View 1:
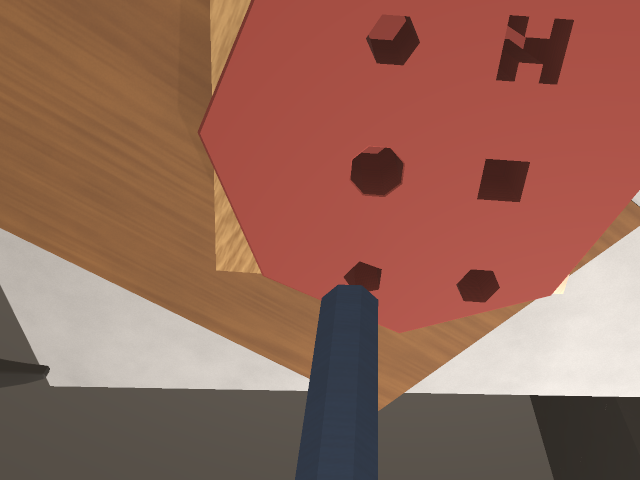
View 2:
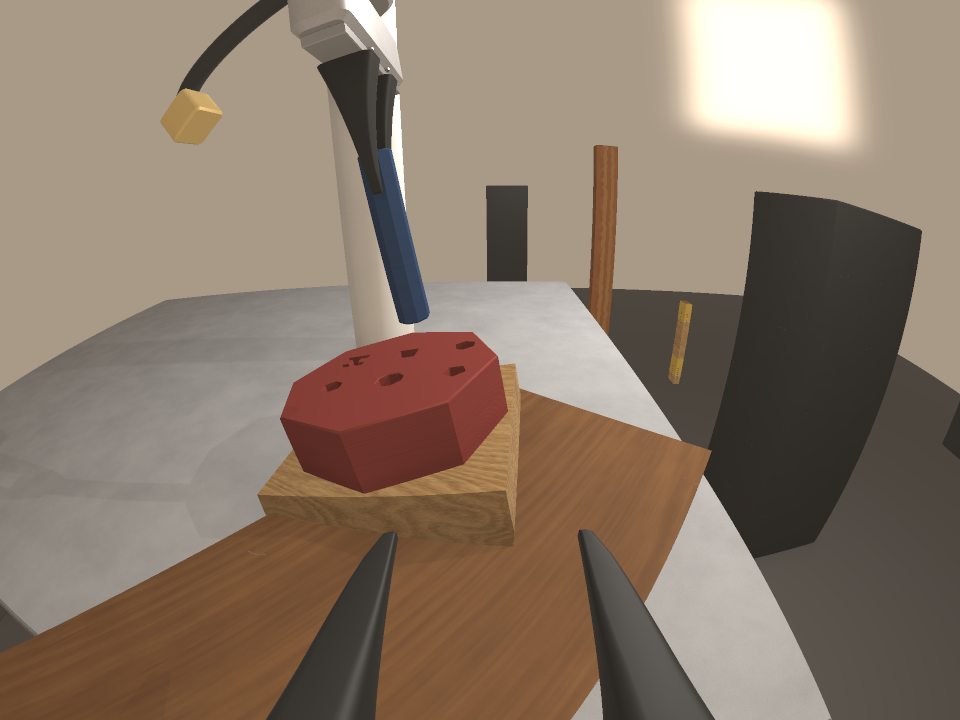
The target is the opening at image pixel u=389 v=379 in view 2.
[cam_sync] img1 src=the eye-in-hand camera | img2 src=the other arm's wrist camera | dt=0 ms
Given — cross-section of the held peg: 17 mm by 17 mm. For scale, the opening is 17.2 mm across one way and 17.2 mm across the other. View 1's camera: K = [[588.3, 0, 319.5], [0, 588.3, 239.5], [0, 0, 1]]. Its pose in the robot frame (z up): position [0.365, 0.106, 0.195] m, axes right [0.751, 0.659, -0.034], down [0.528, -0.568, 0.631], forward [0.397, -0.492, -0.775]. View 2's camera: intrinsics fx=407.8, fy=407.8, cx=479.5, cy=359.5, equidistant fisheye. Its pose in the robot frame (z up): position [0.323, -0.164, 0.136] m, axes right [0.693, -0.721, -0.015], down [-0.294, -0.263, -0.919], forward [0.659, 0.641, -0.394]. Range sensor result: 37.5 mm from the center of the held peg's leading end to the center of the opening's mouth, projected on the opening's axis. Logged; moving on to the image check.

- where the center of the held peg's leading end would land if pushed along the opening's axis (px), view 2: (430, 378)
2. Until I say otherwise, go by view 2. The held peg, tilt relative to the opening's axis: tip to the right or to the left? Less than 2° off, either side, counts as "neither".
neither
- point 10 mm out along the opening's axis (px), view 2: (384, 364)
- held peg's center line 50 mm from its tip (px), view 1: (340, 433)
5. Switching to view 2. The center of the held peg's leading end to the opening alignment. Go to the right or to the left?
left
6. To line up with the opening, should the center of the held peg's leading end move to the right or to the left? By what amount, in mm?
left, 24.3 mm
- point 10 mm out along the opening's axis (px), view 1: (378, 184)
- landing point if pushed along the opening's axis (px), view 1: (347, 245)
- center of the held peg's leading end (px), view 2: (415, 318)
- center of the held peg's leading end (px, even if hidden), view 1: (349, 306)
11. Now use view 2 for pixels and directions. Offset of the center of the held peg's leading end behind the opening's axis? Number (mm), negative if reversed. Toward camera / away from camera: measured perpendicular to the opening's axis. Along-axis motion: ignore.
-17.4
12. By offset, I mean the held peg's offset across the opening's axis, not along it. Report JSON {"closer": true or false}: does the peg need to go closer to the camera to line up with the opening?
{"closer": false}
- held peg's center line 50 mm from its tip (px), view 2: (393, 232)
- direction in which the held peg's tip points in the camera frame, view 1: [0.09, -0.49, 0.87]
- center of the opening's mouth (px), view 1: (376, 171)
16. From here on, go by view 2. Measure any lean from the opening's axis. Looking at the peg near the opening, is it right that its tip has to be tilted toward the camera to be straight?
Yes
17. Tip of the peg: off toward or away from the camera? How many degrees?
Away, 3°
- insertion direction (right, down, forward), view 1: [0.02, -0.49, 0.87]
